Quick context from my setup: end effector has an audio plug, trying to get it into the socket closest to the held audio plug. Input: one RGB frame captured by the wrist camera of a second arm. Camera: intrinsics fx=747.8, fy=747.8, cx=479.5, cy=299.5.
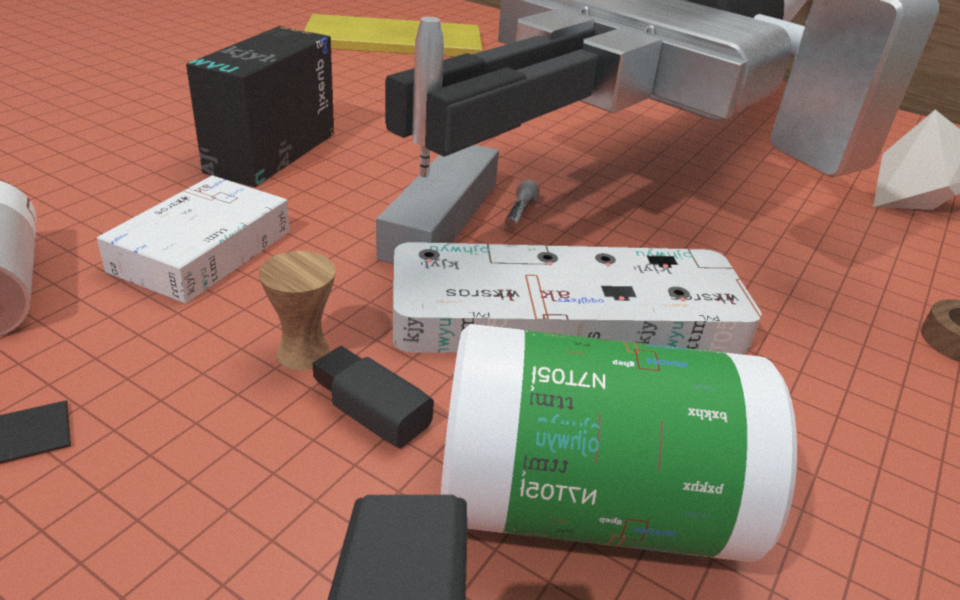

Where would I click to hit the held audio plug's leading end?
(424, 176)
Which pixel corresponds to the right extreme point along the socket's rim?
(434, 255)
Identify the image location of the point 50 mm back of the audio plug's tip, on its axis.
(429, 37)
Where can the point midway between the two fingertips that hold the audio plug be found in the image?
(414, 116)
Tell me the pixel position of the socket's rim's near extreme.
(429, 257)
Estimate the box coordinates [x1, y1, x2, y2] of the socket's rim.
[423, 252, 434, 257]
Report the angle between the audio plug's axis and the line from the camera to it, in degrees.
63.8°
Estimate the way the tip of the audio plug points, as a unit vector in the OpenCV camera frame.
[-0.08, 0.81, 0.58]
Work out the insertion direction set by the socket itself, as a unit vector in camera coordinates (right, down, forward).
[-0.08, 0.81, 0.58]
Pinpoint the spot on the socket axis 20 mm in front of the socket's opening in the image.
(431, 210)
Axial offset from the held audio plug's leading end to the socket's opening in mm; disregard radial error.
37 mm
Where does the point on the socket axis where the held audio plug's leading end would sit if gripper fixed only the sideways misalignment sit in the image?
(433, 169)
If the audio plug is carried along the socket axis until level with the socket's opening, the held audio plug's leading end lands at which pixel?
(420, 262)
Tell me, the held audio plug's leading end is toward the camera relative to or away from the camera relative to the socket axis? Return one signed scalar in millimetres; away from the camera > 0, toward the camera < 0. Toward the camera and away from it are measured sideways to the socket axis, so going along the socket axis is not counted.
-6
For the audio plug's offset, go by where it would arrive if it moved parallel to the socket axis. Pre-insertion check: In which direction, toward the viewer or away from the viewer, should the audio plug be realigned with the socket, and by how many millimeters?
Away from the viewer, 6 mm
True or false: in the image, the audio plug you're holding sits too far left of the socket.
True
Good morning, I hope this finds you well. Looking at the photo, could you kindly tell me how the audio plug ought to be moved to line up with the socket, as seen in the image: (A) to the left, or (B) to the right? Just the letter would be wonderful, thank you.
B
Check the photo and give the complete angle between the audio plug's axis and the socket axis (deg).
0.0°
